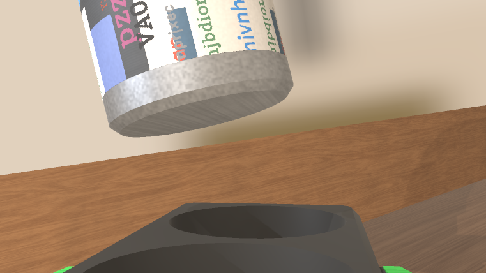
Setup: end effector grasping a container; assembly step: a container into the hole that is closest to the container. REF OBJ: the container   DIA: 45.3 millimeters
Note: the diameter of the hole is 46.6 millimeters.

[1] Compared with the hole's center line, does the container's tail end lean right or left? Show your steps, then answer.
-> Leading end at [205, 115]
20 mm back along its center line: [186, 36]
If it were straight, that would be at [205, 32]
The difference has a component of 19.8 px left
At about 4.16 px/mm, that's 19.8 / 4.16 = 4.8 mm
Its tail end leans asin(4.8 / 20) = 14° that way, so its leading end points right
Final answer: Left
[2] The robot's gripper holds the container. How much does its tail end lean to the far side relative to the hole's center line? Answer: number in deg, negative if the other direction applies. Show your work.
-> If it were straight, the container would be seen about 91° from end-on
It's seen about 99° from end-on
Its tail end leans 99 - 91 = 8° to the far side, so its leading end points to the near side
Final answer: +8
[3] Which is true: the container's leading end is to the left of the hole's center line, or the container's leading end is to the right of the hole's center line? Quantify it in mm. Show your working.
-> Leading end at [205, 115], hole at [258, 219]
Gap along the axis ≈ 27.3 mm
Pushed straight in, it lands at [206, 225]
Its miss has a component of 51.5 px left
Scale that way ≈ 3.9 px/mm
Offset = 51.5 / 3.9 = 13.2 mm
Final answer: 13.2 mm left
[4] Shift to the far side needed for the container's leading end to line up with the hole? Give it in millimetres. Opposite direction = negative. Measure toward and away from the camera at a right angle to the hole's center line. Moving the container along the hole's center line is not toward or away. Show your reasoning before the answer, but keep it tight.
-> Leading end at [205, 115], hole at [258, 219]
Gap along the axis ≈ 27.3 mm
Pushed straight in, it lands at [206, 225]
Its miss has a component of 5.8 px to the near side
Scale that way ≈ 0.73 px/mm
Offset = 5.8 / 0.73 = 7.9 mm
Final answer: +7.9
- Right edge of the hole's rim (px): [344, 218]
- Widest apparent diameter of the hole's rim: 176 px
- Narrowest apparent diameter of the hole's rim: 33 px
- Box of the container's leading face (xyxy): [120, 90, 287, 137]
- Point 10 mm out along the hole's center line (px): [258, 182]
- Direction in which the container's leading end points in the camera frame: [0.24, 0.97, -0.02]
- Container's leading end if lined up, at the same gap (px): [258, 116]
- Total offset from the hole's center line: 15.5 mm
